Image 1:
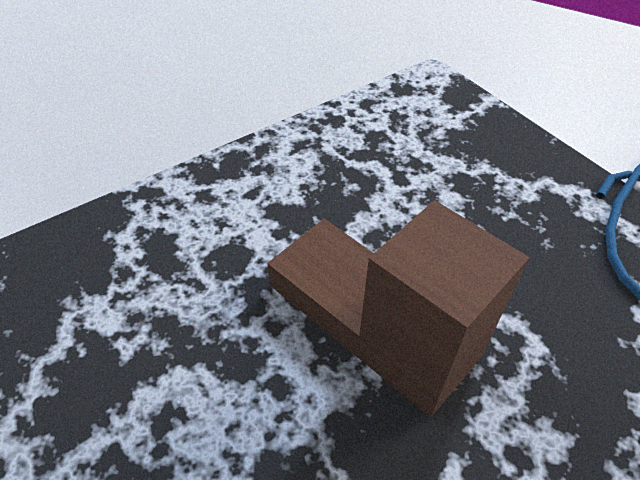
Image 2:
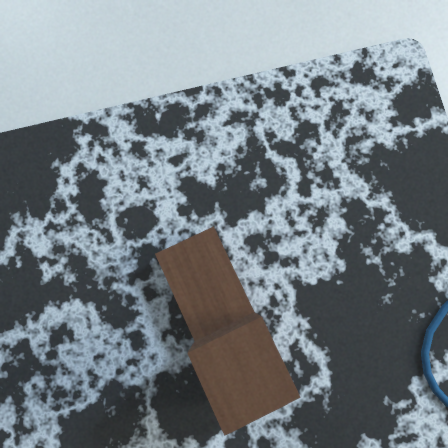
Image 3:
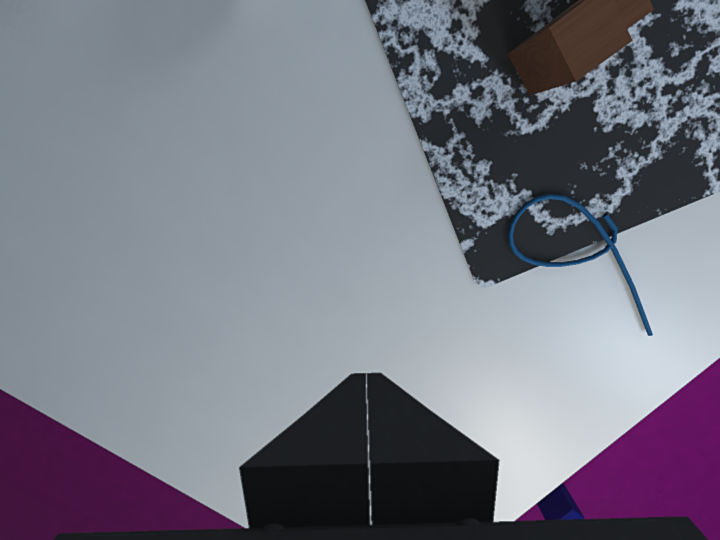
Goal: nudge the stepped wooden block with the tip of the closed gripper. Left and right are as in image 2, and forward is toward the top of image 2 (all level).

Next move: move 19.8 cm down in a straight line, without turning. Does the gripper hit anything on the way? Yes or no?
No
